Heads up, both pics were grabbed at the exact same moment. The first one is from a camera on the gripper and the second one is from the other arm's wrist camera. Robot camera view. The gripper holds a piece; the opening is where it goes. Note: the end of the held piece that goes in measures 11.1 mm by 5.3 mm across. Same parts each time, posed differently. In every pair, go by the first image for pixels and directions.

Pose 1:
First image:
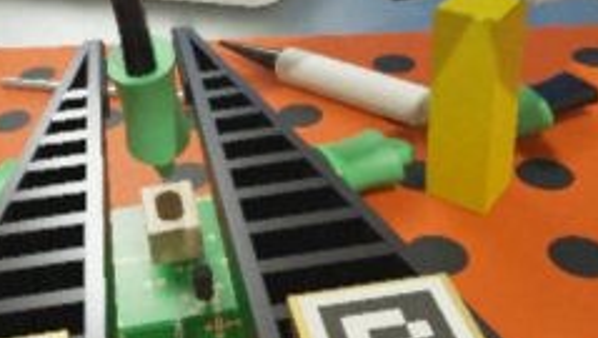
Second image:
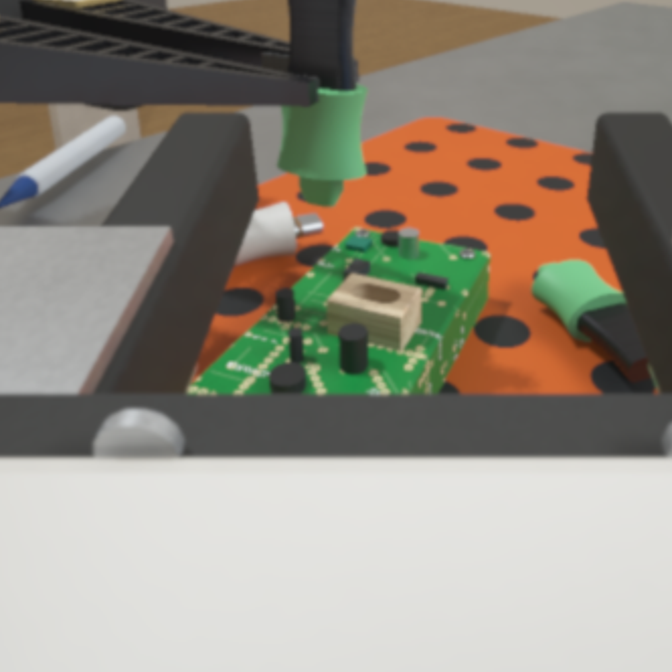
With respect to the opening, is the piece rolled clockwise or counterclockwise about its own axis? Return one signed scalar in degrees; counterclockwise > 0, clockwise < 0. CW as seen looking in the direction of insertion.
-1.8
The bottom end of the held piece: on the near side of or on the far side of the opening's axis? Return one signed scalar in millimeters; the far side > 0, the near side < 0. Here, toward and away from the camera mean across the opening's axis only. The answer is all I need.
-13.6
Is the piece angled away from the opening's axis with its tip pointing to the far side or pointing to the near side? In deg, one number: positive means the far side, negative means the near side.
0.2
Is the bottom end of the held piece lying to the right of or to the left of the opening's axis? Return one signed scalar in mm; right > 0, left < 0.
0.4
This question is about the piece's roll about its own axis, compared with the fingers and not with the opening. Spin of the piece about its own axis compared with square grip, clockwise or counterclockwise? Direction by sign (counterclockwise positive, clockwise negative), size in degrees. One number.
0.0
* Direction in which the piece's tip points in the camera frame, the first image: [0.19, 0.87, 0.46]
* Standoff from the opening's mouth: 20.7 mm

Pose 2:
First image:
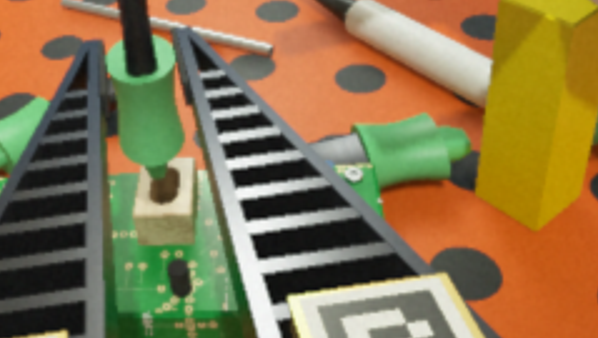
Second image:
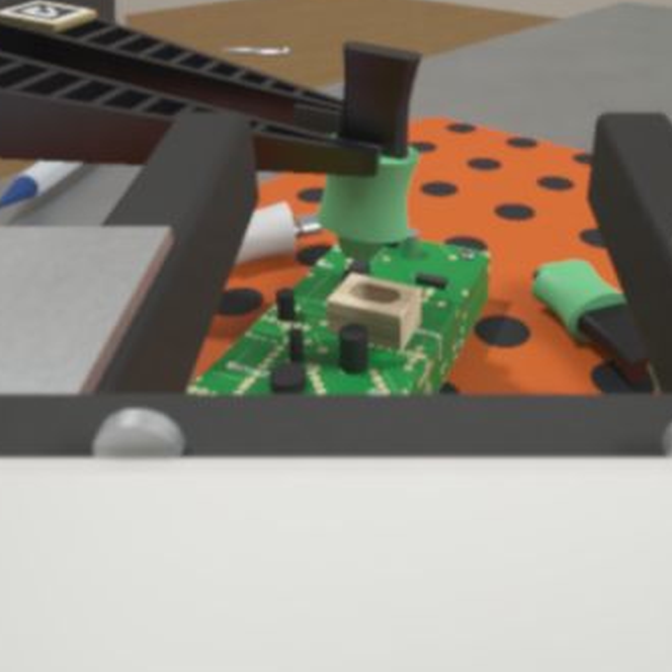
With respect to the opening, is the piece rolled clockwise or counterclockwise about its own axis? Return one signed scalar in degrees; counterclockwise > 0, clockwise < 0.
11.2
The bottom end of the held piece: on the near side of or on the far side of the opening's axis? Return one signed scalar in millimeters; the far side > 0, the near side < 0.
-4.1
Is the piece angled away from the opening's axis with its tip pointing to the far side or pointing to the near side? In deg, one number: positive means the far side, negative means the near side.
-7.1
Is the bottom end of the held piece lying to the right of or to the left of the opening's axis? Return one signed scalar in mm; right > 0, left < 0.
-1.2
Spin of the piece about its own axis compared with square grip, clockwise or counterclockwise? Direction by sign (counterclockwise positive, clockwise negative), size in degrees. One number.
0.0
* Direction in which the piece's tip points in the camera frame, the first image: [0.12, 0.88, 0.45]
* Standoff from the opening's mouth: 8.7 mm

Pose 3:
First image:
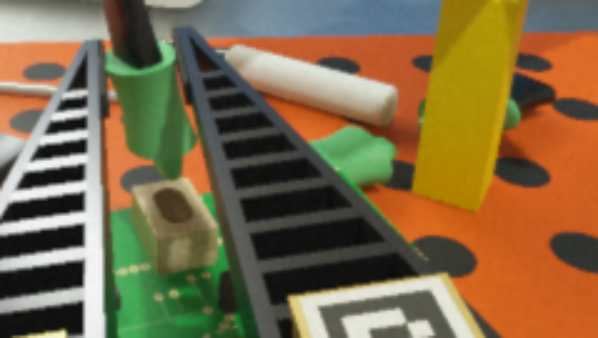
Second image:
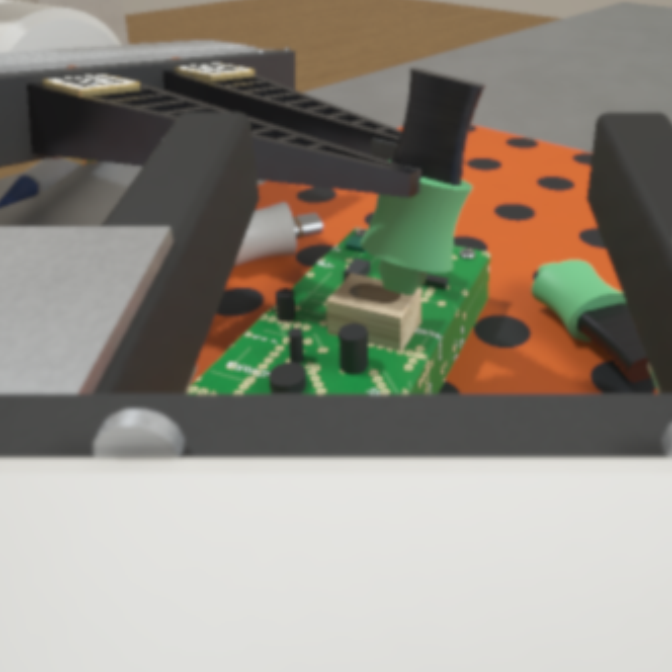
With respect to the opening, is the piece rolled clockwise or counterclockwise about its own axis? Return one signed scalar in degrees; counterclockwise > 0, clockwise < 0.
6.8
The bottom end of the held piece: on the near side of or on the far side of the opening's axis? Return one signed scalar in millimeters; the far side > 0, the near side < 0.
6.8
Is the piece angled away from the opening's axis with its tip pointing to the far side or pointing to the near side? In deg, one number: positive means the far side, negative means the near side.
-3.9
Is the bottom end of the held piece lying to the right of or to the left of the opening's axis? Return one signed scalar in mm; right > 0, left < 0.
-0.6
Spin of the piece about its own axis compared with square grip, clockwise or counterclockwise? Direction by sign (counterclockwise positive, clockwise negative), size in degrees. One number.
19.6
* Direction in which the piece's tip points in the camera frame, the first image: [0.24, 0.90, 0.35]
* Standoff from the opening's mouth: 3.4 mm

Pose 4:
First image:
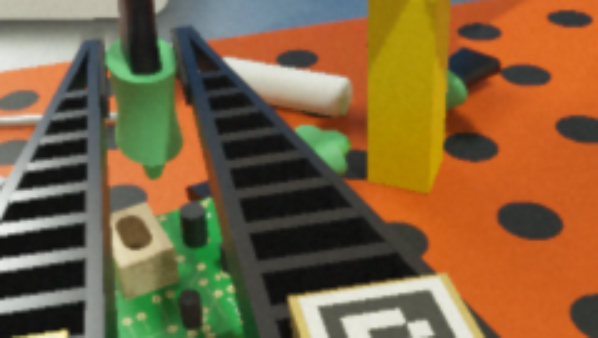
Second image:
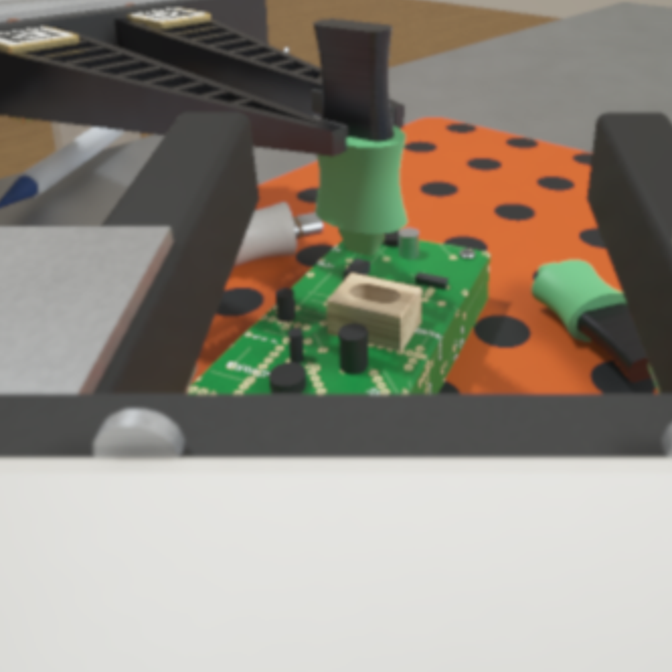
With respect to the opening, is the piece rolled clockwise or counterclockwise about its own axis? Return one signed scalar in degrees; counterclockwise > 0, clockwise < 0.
-7.8
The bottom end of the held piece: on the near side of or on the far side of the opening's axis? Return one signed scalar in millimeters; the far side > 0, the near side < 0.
1.5
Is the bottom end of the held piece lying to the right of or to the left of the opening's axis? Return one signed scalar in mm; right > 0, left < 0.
6.2
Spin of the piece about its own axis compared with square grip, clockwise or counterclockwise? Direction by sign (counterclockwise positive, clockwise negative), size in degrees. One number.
8.0
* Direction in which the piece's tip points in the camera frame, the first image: [0.08, 0.89, 0.45]
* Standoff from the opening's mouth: 14.8 mm

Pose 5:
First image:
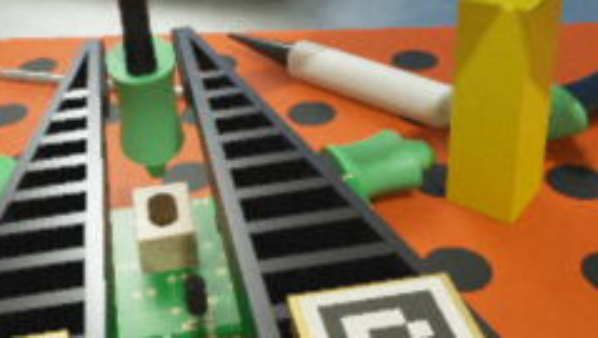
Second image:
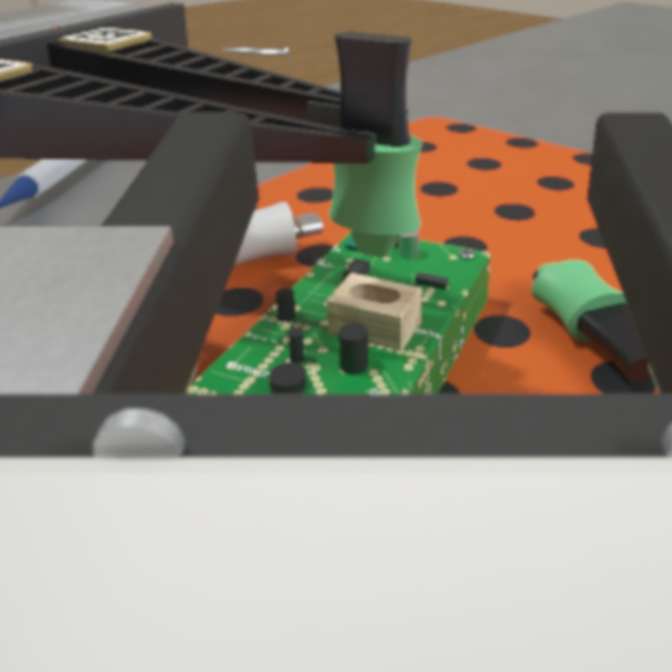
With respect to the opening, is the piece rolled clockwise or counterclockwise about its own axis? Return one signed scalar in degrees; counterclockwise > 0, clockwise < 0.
0.0
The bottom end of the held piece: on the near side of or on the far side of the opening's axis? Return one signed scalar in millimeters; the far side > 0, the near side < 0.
0.0
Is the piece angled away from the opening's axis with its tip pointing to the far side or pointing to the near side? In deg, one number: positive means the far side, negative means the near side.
0.0
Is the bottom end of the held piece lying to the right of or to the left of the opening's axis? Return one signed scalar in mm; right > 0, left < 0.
0.0
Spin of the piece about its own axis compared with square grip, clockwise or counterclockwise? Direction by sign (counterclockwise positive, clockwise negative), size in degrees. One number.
0.0
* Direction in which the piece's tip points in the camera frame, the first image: [0.12, 0.88, 0.45]
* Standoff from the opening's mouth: 10.8 mm
